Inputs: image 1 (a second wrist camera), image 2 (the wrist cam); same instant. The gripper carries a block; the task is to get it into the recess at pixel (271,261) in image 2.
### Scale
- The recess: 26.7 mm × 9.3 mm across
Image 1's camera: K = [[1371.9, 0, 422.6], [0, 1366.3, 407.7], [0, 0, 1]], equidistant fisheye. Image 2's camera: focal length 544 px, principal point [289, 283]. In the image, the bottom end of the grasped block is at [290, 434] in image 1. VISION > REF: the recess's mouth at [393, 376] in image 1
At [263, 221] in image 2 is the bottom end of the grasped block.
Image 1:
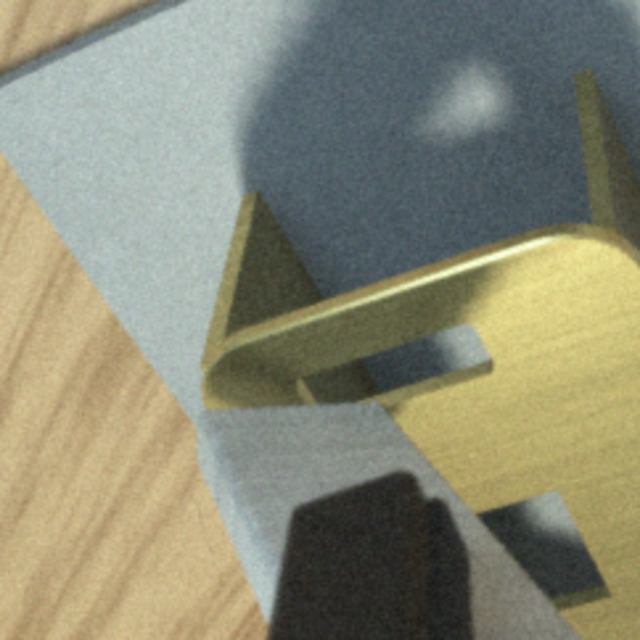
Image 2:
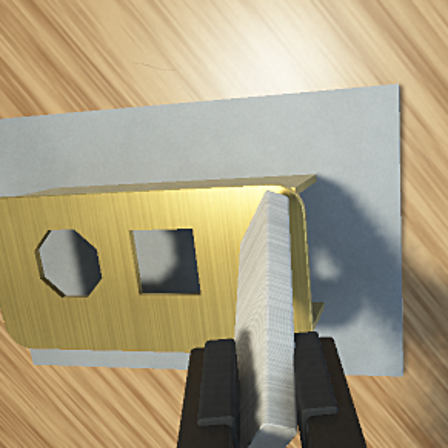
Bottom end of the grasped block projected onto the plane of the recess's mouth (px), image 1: [294, 409]
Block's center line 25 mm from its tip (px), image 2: [262, 269]
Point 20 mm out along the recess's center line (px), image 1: [386, 478]
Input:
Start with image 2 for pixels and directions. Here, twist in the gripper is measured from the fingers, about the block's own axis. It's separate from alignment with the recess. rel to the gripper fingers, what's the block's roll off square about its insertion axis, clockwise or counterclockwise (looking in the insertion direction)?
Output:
clockwise
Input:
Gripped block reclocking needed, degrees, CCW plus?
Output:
+24°
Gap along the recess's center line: 5 mm
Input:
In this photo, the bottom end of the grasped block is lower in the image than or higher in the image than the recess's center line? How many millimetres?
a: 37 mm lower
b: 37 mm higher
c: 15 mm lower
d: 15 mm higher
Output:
d
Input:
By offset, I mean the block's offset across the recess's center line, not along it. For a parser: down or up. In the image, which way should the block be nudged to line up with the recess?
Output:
down
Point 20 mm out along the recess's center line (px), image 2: [256, 276]
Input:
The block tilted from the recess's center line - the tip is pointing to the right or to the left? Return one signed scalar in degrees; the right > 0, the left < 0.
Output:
-13
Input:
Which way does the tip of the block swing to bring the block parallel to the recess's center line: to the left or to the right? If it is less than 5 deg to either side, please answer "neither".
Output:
Right
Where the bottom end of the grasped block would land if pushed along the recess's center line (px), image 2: [267, 219]
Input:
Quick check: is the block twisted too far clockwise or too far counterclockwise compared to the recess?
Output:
clockwise
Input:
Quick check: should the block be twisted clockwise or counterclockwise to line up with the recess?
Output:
counterclockwise
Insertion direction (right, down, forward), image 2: [0.22, -0.30, 0.93]
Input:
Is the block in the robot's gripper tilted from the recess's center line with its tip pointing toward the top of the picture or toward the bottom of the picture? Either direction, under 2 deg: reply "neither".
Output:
Up
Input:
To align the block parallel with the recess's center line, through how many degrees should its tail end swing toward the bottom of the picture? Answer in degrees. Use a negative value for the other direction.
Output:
-25
